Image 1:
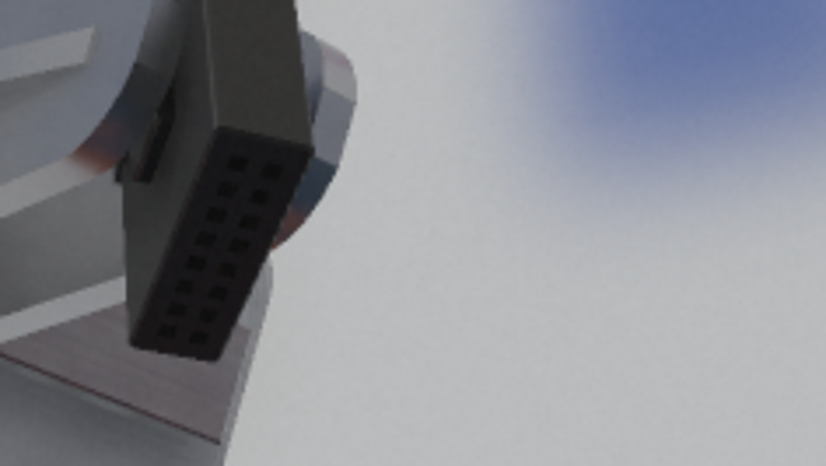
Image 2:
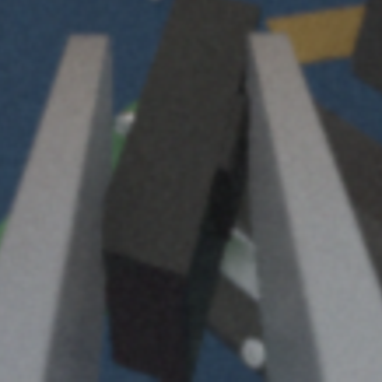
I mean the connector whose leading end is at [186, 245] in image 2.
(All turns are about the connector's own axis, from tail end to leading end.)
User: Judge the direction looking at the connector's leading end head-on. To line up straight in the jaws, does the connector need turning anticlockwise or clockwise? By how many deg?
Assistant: Clockwise, 18°
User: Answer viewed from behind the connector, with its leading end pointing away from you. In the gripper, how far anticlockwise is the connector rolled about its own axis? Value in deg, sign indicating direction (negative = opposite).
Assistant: -18
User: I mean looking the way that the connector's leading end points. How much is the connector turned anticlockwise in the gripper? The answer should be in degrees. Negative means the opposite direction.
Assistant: -18
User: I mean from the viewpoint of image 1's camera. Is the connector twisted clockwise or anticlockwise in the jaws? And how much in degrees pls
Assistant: Anticlockwise, 18°
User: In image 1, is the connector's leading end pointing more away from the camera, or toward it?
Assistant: Toward
